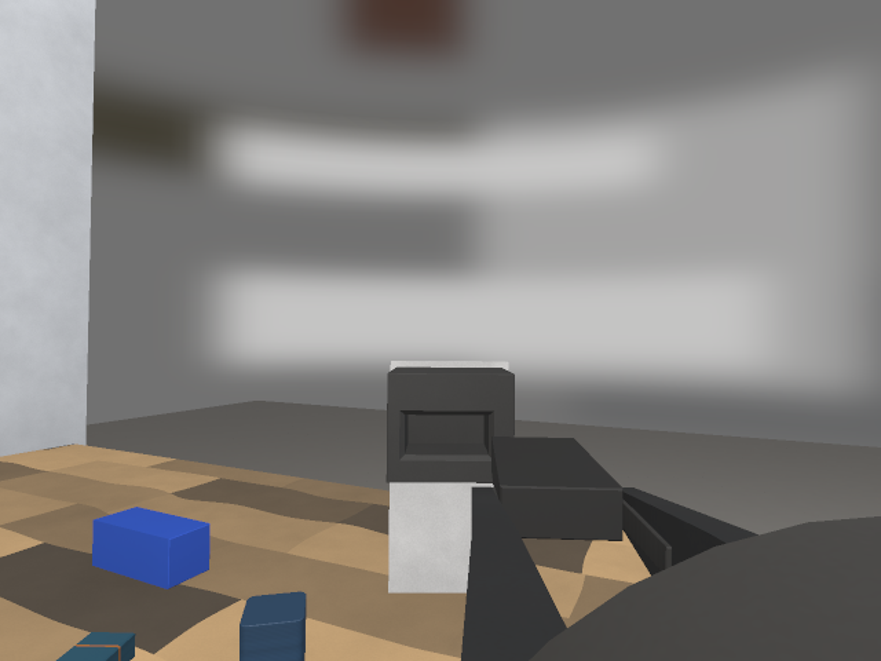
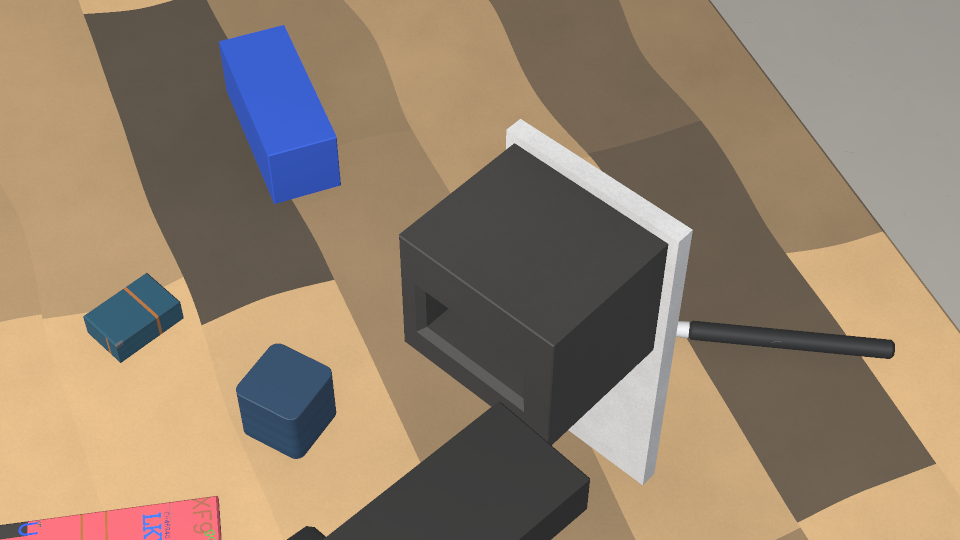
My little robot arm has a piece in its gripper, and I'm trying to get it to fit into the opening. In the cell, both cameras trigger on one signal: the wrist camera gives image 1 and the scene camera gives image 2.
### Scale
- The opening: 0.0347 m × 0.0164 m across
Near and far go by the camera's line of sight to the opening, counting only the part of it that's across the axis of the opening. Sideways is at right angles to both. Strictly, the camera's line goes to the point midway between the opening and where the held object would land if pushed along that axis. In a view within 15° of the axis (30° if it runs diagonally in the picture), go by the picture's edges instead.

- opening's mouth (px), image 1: [446, 435]
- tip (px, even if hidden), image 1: [532, 454]
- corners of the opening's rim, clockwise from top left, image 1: [404, 415], [489, 416], [489, 456], [404, 455]
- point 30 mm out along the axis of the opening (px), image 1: [447, 452]
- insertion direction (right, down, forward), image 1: [-0.01, 0.02, 1.00]
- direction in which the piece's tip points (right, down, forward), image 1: [0.06, 0.02, 1.00]
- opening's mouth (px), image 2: [469, 347]
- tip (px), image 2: [543, 453]
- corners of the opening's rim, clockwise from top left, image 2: [420, 292], [519, 365], [518, 403], [421, 331]
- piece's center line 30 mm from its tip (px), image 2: [456, 525]
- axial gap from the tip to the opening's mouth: 8.7 mm
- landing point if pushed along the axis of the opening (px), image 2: [566, 432]
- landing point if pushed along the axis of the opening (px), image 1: [528, 449]
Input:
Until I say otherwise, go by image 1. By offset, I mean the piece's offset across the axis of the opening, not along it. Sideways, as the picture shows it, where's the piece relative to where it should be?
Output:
Too far right
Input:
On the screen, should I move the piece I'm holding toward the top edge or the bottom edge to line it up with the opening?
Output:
top
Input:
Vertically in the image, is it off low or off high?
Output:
Low
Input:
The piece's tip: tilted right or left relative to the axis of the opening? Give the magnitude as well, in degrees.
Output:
right, 4°
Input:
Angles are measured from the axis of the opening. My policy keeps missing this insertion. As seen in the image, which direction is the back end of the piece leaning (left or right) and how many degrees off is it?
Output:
Left, 4 degrees
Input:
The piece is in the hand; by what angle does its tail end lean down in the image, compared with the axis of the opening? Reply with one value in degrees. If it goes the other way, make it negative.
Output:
0
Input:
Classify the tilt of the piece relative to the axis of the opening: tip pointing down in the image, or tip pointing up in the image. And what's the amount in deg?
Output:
0°
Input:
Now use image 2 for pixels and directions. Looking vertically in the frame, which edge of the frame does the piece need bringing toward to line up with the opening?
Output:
The top edge
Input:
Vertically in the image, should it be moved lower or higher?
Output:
Higher
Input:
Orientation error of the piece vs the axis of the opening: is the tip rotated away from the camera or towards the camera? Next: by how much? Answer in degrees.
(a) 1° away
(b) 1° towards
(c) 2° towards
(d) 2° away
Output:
c
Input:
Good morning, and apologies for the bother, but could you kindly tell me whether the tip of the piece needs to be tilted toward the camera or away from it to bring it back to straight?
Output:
Away
